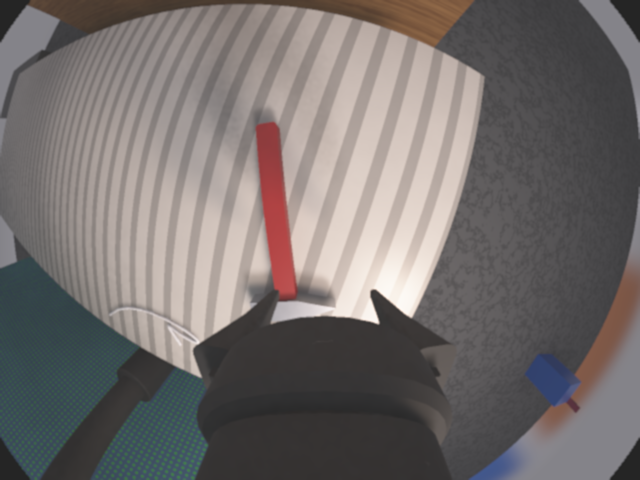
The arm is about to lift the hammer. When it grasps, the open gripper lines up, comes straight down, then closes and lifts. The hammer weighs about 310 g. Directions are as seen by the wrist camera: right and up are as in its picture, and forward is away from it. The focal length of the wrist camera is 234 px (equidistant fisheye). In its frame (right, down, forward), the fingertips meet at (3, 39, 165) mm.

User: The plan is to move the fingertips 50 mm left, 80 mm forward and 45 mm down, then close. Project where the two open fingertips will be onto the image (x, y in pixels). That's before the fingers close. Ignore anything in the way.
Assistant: (249, 315) and (307, 317)

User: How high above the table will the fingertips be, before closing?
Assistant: 10 mm

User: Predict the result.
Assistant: It slips out as the fingers close.

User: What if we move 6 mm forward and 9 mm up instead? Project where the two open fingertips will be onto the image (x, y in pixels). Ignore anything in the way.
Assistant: (280, 279) and (368, 279)

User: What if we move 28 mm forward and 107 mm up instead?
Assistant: (286, 161) and (362, 161)
